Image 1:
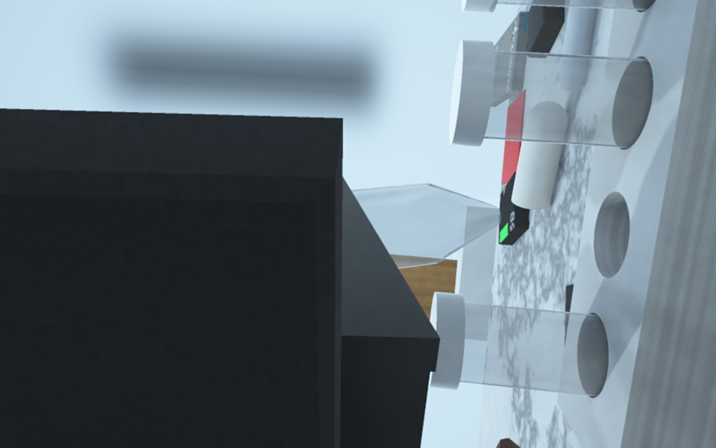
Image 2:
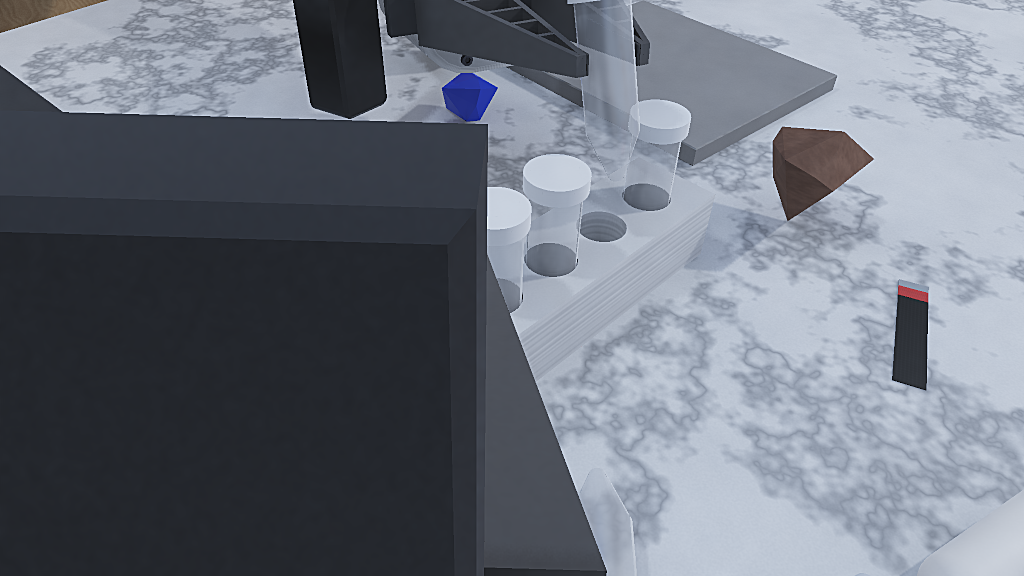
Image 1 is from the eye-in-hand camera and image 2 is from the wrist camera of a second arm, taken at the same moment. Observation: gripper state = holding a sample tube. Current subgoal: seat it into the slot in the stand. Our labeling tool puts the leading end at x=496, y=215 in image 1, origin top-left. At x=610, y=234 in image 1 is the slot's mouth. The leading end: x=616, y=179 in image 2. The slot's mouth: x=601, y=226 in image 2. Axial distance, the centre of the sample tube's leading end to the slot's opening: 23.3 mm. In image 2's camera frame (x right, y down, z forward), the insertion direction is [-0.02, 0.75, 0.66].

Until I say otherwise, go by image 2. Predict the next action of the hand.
Swing the sample tube's rear end 12° to the right and 18° toward the viewer, pivoting on its leading end. Move the sample tube 3 mm to the left and 4 mm away from the viewer. Then guide it straight in.
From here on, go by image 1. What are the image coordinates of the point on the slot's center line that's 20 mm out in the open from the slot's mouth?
x=514, y=227
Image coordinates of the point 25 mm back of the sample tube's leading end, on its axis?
x=390, y=227
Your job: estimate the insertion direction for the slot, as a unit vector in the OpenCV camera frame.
[0.99, 0.08, -0.08]
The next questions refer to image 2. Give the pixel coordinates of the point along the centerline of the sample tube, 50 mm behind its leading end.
x=604, y=24
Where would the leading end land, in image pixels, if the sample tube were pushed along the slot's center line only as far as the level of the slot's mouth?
x=609, y=234
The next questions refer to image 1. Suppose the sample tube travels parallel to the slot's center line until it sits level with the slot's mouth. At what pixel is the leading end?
x=602, y=224
